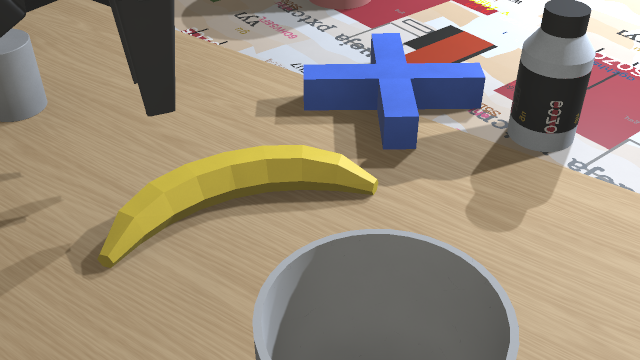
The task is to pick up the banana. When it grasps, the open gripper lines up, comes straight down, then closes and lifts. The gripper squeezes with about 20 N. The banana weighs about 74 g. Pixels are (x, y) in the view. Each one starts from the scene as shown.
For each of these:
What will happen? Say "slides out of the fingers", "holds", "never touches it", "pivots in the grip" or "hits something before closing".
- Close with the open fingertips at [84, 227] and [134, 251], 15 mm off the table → slides out of the fingers
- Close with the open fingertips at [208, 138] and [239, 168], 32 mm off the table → never touches it
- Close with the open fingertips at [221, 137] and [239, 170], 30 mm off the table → never touches it
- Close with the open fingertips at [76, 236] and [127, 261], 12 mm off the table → slides out of the fingers
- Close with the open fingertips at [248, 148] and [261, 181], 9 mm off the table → hits something before closing
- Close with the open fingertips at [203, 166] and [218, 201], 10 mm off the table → holds
